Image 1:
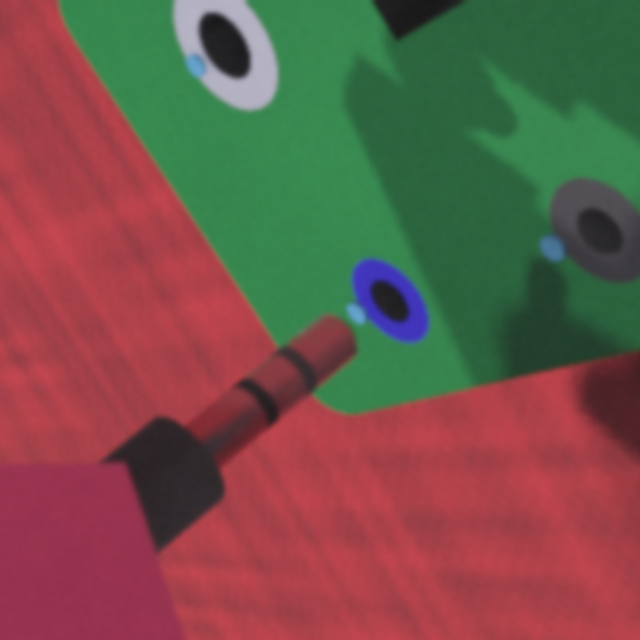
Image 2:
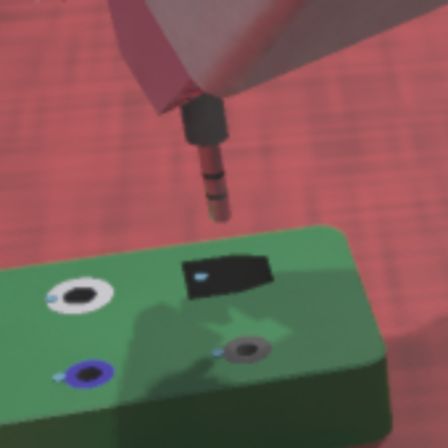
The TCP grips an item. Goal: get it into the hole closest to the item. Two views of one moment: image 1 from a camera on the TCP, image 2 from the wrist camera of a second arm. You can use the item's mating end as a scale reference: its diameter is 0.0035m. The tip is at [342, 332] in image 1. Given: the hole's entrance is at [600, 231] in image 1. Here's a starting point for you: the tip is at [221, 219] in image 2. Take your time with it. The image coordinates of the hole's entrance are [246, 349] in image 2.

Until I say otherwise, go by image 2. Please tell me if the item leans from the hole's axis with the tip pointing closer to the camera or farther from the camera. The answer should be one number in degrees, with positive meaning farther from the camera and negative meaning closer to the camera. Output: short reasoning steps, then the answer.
Tip at [221, 219]
10 mm back along its center line: [211, 161]
If it were straight, that would be at [211, 161]
The difference has a component of 0.0 px farther from the camera
At about 3.03 px/mm, that's 0.0 / 3.03 = 0.0 mm
Its tail end leans asin(0.0 / 10) = 0° that way
Final answer: 0
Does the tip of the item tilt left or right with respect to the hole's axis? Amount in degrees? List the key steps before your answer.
Tip at [221, 219]
10 mm back along its center line: [211, 161]
If it were straight, that would be at [211, 161]
The difference has a component of 0.0 px right
At about 6.57 px/mm, that's 0.0 / 6.57 = 0.0 mm
Its tail end leans asin(0.0 / 10) = 0° that way
Final answer: 0 degrees
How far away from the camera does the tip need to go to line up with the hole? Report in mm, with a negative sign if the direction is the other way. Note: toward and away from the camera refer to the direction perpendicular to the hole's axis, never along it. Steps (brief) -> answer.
Image 2: tip at [221, 219], hole at [246, 349]
Image 1: tip at [342, 332], hole at [600, 231]
Let g be the gap along the axis, d the offset away from image 2's camera, and s the offset to the right in image 2
s ≈ -0.5 mm
In image 2 it looks 20.7 mm out along the axis: 0.84 g + 0.54 d = 20.7
In image 1 it looks -5.8 mm across the axis (down is positive): -0.95 d + 0.31 s = -5.8
Solving: g = 20.8 mm, d = 5.9 mm
Final answer: -5.9
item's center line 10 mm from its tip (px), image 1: [232, 422]
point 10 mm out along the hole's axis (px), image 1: [504, 313]
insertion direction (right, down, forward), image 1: [0.74, -0.60, 0.30]
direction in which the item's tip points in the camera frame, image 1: [0.74, -0.60, 0.30]
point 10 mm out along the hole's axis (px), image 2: [237, 297]
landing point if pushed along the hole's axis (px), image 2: [240, 331]
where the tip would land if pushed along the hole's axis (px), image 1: [553, 159]
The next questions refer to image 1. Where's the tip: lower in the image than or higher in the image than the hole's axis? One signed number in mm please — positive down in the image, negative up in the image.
-5.8
